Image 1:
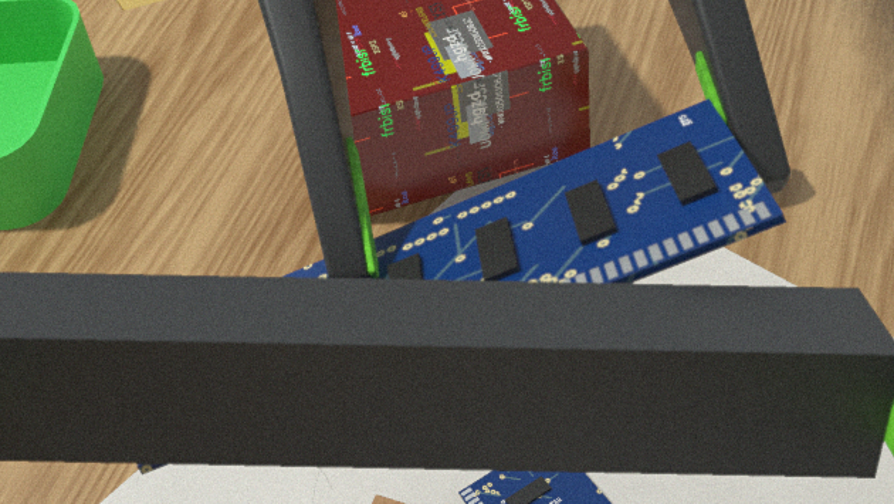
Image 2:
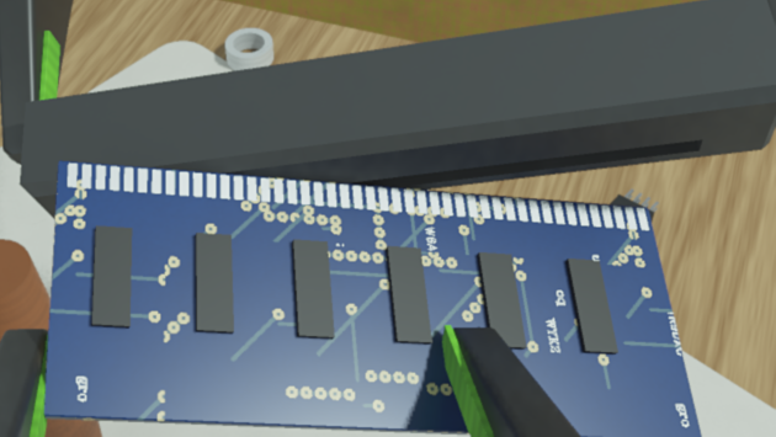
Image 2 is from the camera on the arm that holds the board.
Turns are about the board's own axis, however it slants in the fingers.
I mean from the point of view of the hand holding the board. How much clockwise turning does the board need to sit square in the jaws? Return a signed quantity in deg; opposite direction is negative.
-11
